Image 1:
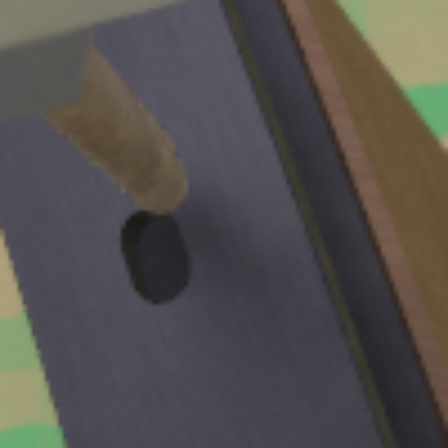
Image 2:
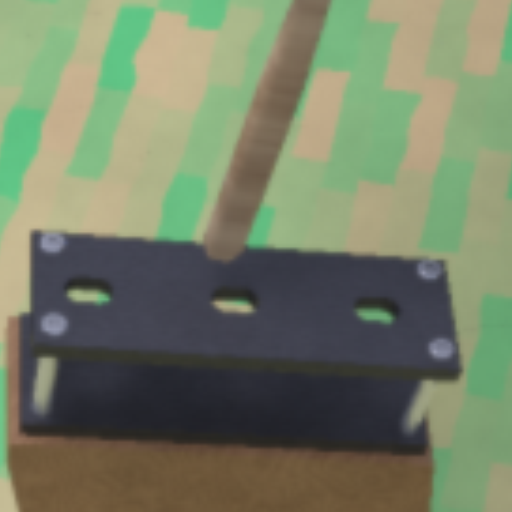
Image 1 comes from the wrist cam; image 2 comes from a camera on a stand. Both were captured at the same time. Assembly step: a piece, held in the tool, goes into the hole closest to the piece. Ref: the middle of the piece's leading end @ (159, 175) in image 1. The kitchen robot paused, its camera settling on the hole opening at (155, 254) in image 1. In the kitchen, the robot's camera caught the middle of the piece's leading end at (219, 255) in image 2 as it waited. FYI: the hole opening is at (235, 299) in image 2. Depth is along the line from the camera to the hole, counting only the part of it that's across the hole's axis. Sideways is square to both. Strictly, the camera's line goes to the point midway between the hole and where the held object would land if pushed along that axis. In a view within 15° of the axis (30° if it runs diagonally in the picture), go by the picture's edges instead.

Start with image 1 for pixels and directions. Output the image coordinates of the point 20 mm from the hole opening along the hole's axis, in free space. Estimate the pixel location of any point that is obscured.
(89, 219)
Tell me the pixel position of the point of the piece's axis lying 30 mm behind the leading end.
(106, 119)
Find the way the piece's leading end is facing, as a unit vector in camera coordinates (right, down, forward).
[0.34, 0.31, 0.89]
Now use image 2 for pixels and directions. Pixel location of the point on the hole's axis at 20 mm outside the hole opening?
(249, 249)
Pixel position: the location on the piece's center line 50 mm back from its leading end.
(275, 100)
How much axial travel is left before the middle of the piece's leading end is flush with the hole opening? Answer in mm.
9 mm
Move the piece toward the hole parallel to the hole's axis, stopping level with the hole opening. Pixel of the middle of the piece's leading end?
(213, 278)
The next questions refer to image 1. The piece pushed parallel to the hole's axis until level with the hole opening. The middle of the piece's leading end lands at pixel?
(187, 193)
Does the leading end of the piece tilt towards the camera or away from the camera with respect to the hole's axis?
Away
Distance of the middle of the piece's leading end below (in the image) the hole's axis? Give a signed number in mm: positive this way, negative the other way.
-9
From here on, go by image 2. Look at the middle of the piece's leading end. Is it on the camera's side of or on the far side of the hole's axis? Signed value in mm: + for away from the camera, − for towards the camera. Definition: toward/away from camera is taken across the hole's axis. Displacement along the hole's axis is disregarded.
5
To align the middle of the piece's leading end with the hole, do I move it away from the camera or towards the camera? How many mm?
Towards, 5 mm
